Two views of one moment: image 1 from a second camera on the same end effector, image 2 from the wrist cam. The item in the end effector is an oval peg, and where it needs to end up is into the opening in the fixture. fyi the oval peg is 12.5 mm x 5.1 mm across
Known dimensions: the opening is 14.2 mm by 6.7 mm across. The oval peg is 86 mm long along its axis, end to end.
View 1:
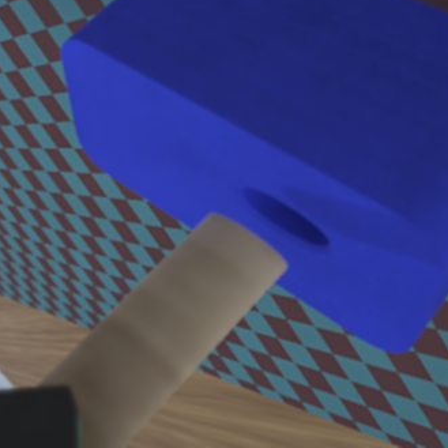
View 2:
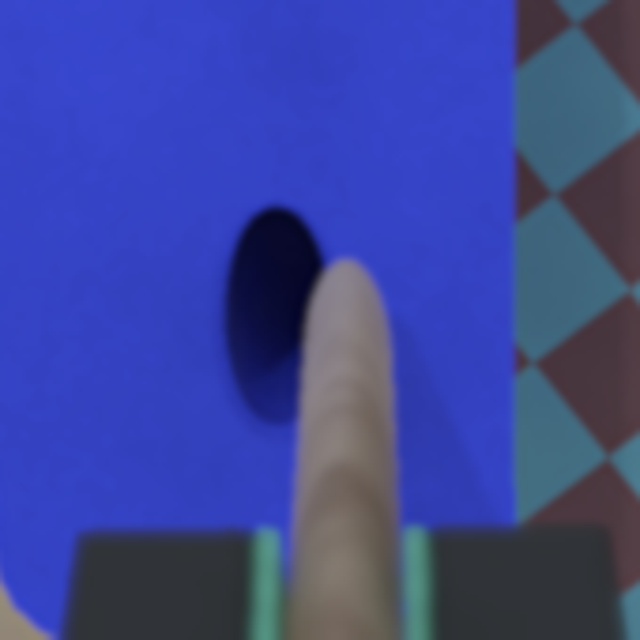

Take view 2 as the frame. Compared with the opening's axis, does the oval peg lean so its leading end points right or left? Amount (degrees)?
1° left

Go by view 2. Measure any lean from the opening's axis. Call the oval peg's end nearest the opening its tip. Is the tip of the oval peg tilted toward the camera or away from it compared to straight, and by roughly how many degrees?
Away from the camera, 2°

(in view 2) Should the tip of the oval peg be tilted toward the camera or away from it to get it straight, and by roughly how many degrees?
Toward the camera, 2°
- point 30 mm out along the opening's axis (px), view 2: (244, 529)
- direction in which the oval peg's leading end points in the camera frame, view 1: [0.72, -0.59, 0.37]
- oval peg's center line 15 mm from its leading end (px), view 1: (172, 317)
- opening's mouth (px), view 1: (281, 219)
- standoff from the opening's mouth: 8.1 mm
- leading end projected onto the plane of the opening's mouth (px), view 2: (351, 317)
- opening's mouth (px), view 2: (277, 319)
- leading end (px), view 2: (348, 364)
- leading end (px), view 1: (247, 240)
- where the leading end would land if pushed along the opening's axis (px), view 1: (282, 199)
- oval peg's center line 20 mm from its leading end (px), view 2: (346, 496)

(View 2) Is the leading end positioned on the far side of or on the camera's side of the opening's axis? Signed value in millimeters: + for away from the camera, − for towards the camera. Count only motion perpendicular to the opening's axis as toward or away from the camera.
-0.7
